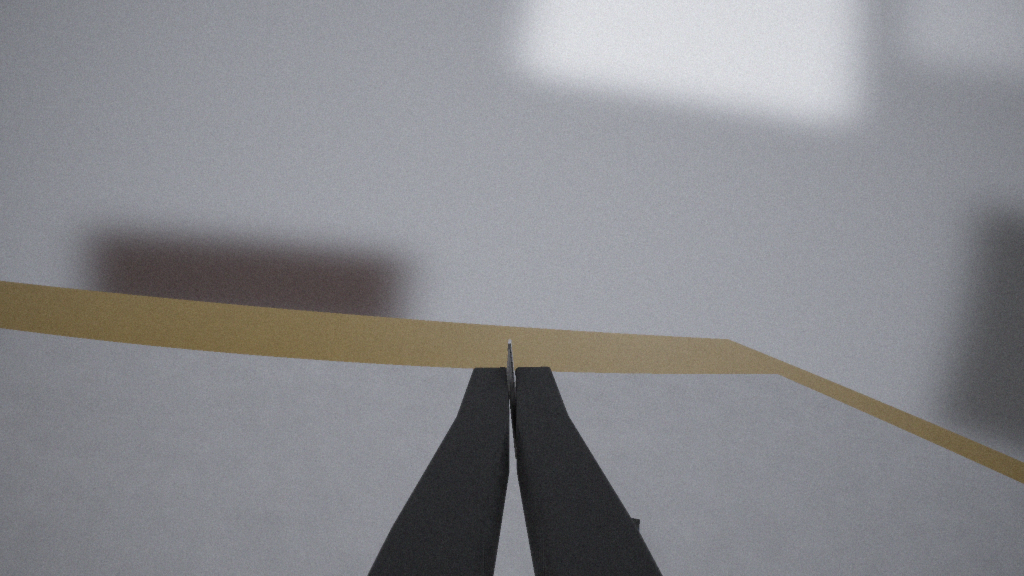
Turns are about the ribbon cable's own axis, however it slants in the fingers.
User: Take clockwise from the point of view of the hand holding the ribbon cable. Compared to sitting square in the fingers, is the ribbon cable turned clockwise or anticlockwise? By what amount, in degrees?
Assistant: anticlockwise, 5 deg
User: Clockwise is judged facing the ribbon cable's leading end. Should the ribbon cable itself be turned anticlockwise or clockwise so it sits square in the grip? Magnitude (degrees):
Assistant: anticlockwise, 5 deg
